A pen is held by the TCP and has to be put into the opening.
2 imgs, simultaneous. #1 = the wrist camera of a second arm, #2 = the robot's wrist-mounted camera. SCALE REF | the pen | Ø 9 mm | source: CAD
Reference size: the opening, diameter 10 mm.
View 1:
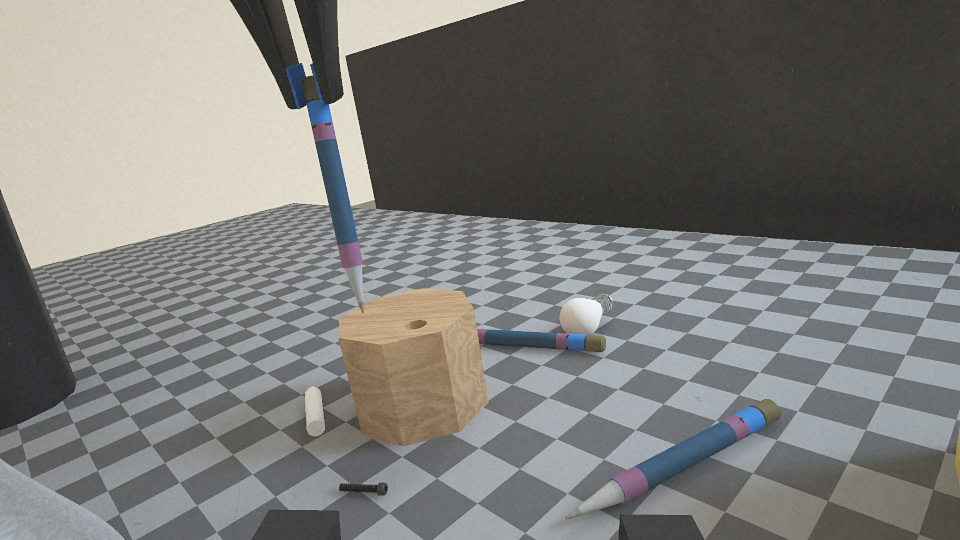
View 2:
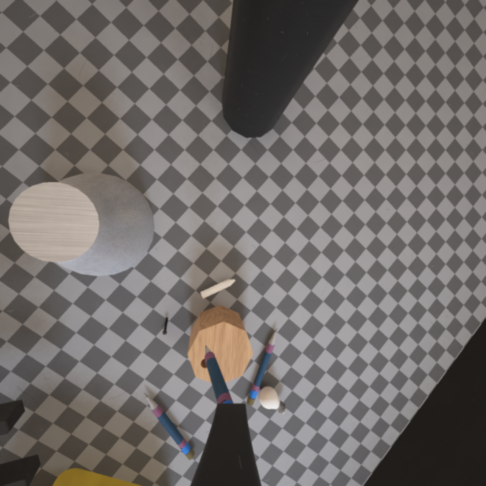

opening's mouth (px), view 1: (415, 324)
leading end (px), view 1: (363, 312)
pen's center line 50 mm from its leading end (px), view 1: (338, 200)
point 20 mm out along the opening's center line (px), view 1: (407, 282)
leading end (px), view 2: (205, 345)
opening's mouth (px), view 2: (205, 363)
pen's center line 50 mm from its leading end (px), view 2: (216, 376)
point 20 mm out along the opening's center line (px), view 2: (205, 376)
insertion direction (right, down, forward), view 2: [-0.17, -0.05, 0.98]
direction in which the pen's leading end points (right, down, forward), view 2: [-0.32, 0.00, 0.95]
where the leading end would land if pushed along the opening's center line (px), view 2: (205, 341)
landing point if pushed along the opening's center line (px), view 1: (366, 329)

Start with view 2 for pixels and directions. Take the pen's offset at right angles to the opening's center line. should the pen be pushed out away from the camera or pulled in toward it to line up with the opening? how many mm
pushed out away from the camera, 22 mm

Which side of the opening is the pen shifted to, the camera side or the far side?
The camera side, 22 mm.

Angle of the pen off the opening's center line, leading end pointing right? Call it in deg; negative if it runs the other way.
-8.6

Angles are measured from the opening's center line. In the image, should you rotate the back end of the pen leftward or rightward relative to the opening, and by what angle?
Leftward, 8.6°

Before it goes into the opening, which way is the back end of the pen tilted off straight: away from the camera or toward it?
The back end is tilted 2.8° toward the camera.

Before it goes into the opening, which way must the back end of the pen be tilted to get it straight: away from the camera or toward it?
The back end must be tilted 2.8° away from the camera.

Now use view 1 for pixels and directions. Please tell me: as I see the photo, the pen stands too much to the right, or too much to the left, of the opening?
Too much to the left

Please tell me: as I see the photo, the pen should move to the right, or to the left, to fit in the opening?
To the right

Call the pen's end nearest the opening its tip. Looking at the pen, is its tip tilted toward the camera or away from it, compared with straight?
toward

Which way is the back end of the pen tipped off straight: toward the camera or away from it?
The back end is tipped away from the camera.
